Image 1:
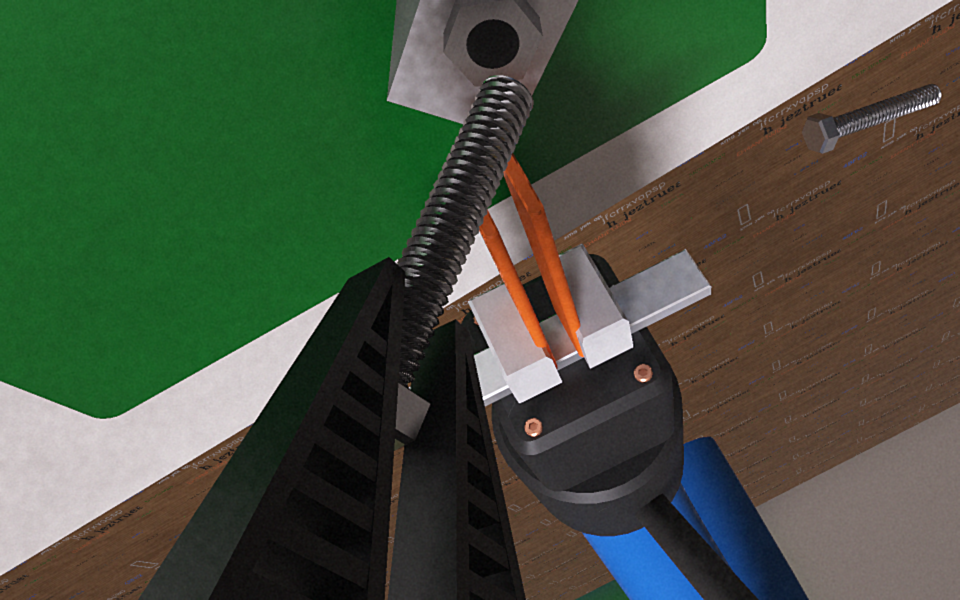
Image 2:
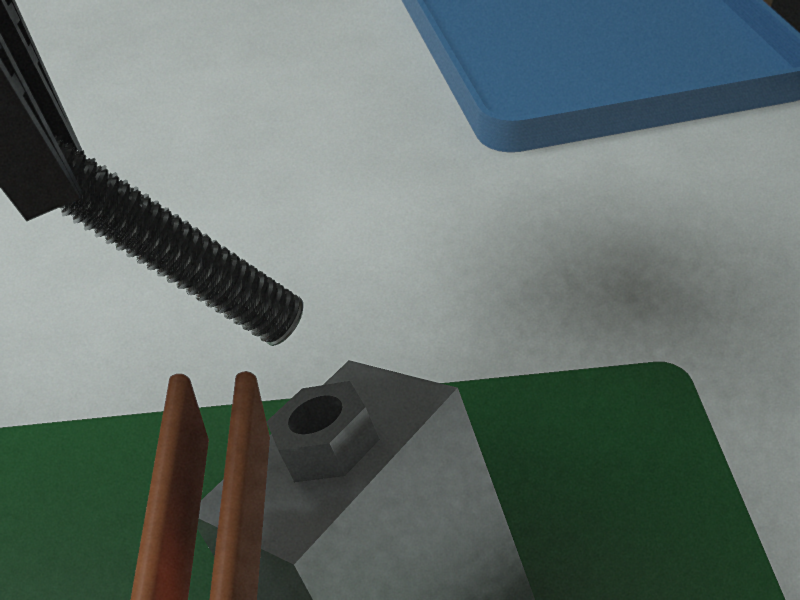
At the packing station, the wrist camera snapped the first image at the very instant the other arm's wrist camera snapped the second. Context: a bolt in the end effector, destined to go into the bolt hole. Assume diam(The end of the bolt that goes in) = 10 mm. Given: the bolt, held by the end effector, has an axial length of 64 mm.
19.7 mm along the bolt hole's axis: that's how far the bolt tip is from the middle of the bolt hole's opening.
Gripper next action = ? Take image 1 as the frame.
Tilt the bolt's back end 24° right and 16° toward the camera, pivoting on its tip. Shift the bolt 2 mm left and 1 mm away from the camera. Then guide it straight in.
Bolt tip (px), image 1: (508, 94)
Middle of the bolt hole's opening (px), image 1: (492, 44)
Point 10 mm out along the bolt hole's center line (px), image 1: (495, 71)
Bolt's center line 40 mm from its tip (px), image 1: (420, 286)
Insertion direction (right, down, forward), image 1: [-0.03, -0.73, 0.68]
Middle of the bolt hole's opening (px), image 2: (315, 414)
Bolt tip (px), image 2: (286, 322)
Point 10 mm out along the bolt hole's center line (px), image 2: (294, 371)
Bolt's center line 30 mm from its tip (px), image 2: (138, 225)
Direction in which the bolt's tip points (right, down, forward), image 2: [0.70, 0.51, 0.50]
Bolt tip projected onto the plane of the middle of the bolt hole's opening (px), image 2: (326, 409)
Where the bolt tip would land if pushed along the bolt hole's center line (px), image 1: (502, 38)
